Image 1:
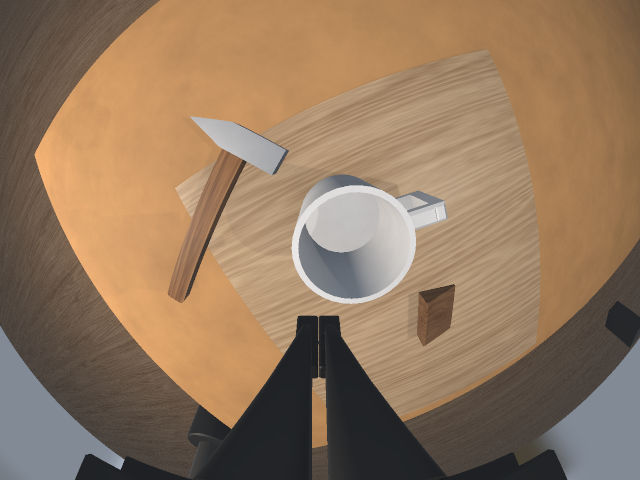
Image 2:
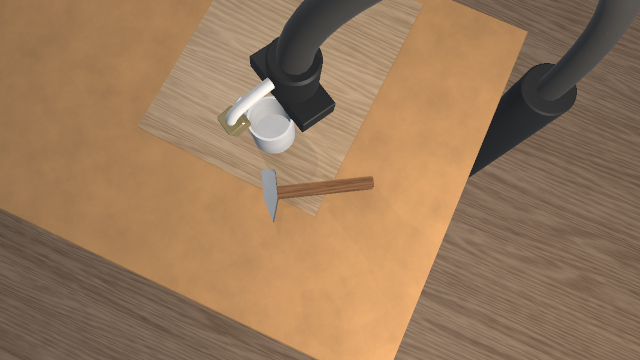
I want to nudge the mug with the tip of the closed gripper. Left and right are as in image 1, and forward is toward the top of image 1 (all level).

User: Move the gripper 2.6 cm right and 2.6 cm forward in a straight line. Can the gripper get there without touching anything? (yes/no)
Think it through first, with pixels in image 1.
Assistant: Path of the gripper's tip: (318, 321) to (380, 269)
Height above the table: 10.9 cm to 10.9 cm
Nothing is in the way.
Answer: yes
